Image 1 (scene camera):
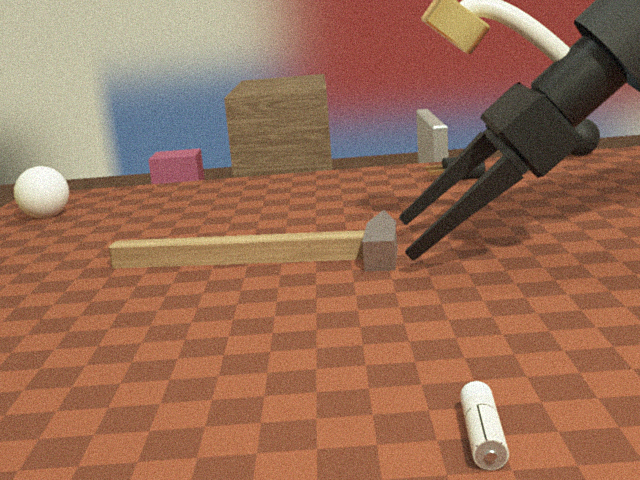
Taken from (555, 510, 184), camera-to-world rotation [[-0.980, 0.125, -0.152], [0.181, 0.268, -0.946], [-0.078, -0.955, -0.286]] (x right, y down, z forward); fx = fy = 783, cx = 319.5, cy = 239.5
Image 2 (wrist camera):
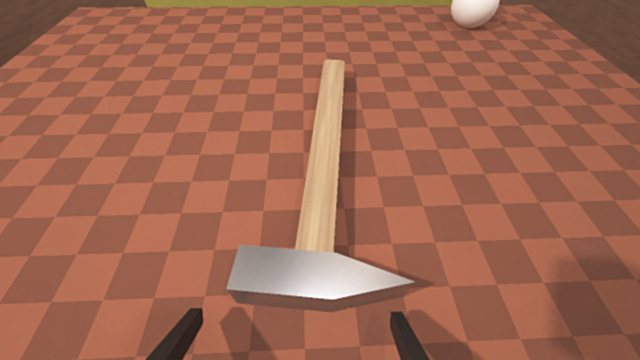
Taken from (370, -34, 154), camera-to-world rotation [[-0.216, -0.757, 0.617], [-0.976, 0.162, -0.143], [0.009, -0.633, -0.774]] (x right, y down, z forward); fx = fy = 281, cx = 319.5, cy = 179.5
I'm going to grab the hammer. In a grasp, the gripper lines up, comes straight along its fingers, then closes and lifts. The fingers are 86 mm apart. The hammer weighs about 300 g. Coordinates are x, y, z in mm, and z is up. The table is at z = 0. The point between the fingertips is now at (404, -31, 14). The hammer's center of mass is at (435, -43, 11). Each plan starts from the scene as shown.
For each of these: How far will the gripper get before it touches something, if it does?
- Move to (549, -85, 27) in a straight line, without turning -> About 10 mm
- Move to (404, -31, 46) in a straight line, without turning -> All the way
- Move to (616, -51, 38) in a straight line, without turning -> About 9 mm
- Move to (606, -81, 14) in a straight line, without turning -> About 10 mm
